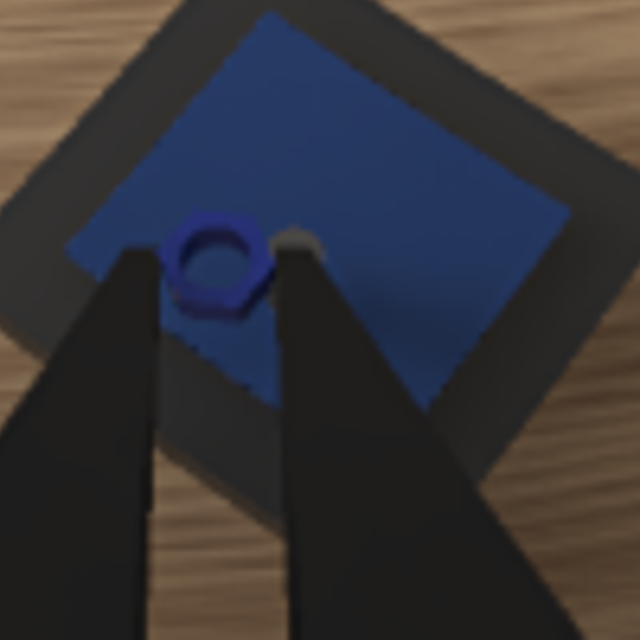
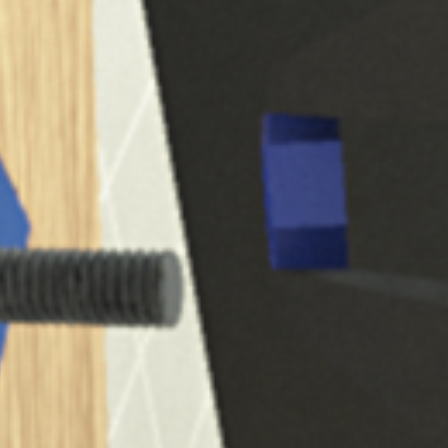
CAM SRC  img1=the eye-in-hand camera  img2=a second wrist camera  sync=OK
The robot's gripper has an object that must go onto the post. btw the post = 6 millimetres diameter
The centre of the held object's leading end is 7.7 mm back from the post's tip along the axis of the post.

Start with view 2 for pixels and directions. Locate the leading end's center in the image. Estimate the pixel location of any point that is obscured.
(267, 192)

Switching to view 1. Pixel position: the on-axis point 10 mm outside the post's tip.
(296, 235)

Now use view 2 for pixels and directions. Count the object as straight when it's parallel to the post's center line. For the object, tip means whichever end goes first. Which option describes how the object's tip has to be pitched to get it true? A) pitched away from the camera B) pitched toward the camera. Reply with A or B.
A

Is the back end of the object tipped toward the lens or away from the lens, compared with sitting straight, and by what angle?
Away from the lens, 11°

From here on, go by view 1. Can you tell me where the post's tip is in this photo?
(294, 254)

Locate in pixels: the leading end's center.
(219, 276)

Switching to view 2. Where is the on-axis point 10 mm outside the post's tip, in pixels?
(314, 293)

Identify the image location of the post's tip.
(174, 289)

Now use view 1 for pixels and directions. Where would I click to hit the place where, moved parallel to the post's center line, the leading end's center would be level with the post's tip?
(221, 289)

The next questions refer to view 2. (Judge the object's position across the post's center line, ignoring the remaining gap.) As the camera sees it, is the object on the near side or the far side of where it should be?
the near side

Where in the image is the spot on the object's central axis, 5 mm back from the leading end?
(342, 189)

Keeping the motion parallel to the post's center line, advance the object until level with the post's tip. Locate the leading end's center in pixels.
(159, 192)

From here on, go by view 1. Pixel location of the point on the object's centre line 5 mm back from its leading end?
(215, 257)

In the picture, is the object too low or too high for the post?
It's too low in the picture.
